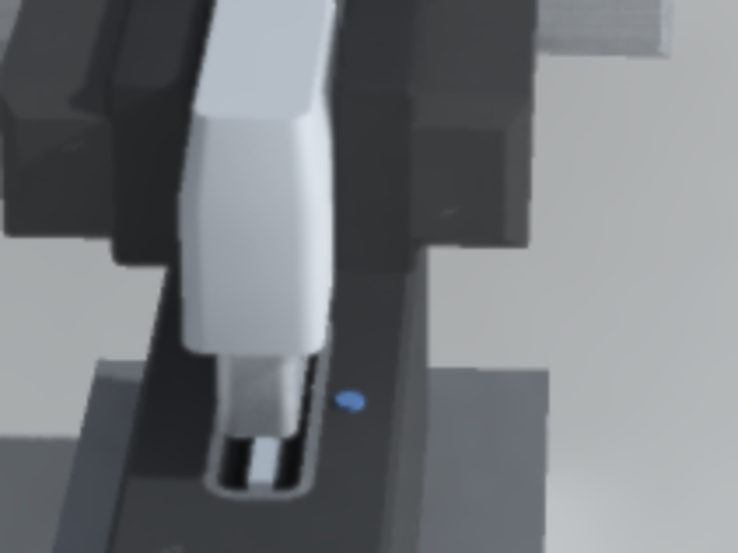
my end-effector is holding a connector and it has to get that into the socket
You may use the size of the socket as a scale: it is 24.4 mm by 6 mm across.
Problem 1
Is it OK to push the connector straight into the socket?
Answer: Yes. It's lined up and straight, so slide it straight in.
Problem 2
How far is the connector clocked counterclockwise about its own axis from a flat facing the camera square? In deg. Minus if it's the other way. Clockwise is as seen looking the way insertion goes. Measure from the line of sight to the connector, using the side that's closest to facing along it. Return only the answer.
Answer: -5.2
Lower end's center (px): (270,352)
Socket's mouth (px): (270,402)
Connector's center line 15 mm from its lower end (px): (266,171)
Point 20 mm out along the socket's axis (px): (266,162)
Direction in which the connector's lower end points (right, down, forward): [-0.02, 0.89, 0.46]
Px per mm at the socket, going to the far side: 7.1
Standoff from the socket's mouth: 4 mm
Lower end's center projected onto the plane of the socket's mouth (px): (270,402)
